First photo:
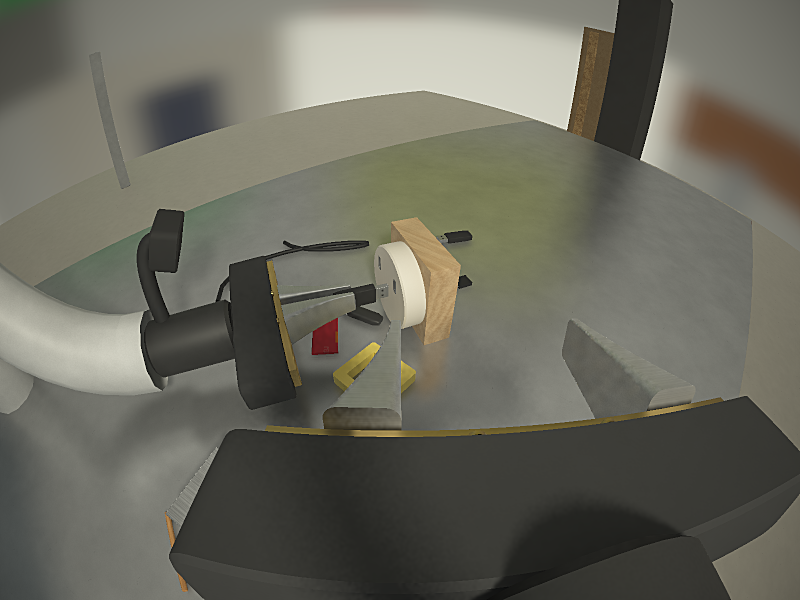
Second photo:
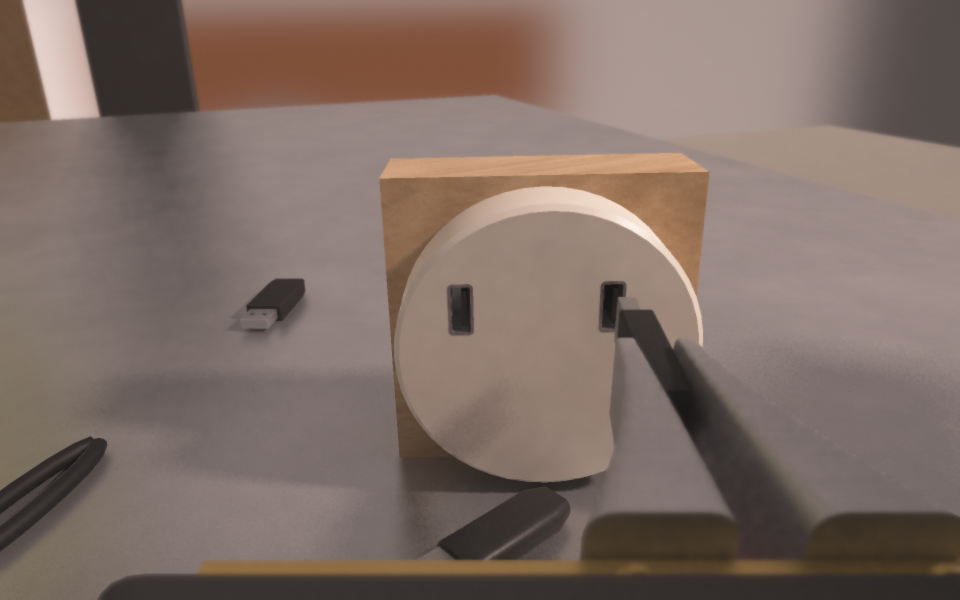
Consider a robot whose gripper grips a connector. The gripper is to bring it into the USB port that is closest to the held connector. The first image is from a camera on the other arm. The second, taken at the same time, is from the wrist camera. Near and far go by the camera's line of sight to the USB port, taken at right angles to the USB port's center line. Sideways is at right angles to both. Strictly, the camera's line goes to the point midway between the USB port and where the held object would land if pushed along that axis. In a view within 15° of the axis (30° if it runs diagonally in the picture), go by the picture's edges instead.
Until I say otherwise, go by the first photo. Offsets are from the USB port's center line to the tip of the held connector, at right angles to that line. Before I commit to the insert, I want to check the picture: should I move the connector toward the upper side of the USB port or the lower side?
Move it toward the upper side in the picture.
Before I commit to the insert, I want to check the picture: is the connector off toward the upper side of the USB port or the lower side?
It's off toward the lower side in the picture.
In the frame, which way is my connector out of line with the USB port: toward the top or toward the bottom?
bottom
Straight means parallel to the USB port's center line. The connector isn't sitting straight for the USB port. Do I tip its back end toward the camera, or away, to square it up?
Toward
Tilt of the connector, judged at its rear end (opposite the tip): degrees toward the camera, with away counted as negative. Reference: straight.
-2°
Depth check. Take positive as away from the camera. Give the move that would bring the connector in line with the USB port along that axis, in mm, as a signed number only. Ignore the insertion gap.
+1.0
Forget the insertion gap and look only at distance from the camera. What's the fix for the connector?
Move it away from the camera.
